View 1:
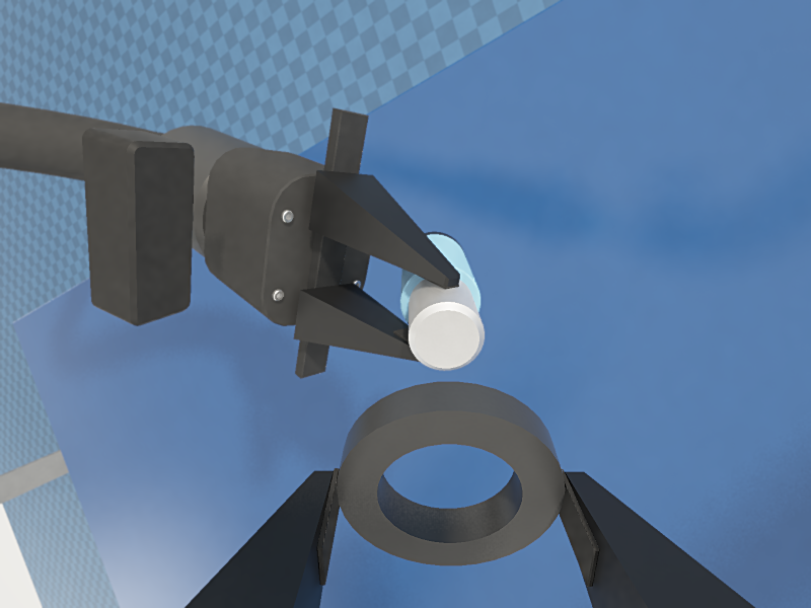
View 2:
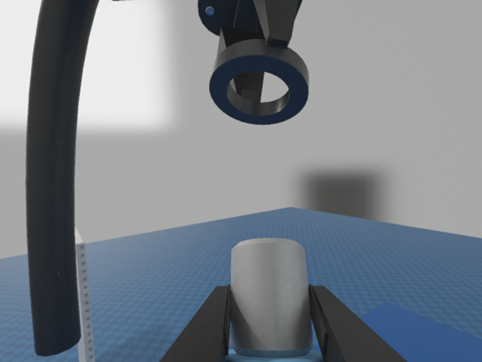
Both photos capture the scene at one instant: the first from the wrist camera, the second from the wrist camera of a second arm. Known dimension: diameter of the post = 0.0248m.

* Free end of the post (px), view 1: [446, 340]
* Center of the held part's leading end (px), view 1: [447, 463]
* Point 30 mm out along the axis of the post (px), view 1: [455, 390]
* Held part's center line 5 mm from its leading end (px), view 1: [448, 484]
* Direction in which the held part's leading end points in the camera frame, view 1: [0.04, -0.48, 0.88]
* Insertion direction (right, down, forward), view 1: [0.01, -0.37, 0.93]
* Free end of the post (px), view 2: [267, 245]
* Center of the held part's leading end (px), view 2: [257, 95]
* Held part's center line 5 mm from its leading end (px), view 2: [259, 86]
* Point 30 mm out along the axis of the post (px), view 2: [264, 167]
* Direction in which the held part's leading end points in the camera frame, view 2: [-0.12, 0.90, -0.41]
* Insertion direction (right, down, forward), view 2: [0.00, 0.91, -0.42]
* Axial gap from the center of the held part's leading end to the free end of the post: 61.3 mm
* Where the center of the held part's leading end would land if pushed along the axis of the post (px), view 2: [263, 241]
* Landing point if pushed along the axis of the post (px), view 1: [432, 332]
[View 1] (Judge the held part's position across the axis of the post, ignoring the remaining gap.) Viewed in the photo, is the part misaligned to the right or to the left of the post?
Left
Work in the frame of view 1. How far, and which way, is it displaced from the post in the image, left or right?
4.2 mm left
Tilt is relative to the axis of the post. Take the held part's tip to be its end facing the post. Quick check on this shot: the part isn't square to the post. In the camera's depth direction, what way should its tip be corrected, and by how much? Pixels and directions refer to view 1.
Away from the camera, 7°
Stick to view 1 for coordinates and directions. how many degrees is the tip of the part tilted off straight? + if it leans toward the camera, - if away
+7°
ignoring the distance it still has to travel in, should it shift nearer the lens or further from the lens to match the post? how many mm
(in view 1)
further from the lens, 3.5 mm
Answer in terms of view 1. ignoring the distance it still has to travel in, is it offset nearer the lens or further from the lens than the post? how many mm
nearer the lens, 3.5 mm
